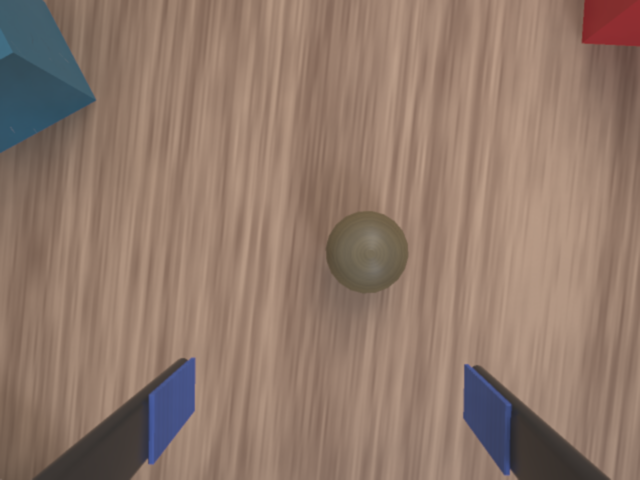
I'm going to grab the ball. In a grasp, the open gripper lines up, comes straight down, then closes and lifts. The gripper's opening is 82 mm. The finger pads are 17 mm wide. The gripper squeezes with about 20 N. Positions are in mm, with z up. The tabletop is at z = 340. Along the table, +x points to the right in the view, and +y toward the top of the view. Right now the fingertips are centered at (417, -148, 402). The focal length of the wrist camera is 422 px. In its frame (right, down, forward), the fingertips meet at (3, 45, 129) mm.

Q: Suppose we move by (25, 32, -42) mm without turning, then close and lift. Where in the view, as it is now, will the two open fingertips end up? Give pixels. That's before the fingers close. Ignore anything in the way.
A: (288, 268) and (493, 272)

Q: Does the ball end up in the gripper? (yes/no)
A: yes

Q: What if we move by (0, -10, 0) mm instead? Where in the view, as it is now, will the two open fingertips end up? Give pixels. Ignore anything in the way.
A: (195, 417) and (463, 425)

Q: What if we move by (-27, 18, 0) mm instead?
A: (109, 324) and (374, 329)

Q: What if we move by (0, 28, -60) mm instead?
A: (237, 275) and (421, 278)

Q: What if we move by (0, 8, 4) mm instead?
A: (190, 361) and (468, 368)

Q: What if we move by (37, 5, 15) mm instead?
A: (312, 386) and (621, 394)

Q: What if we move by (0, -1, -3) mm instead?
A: (198, 383) and (460, 390)

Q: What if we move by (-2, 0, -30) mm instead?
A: (216, 355) and (433, 361)
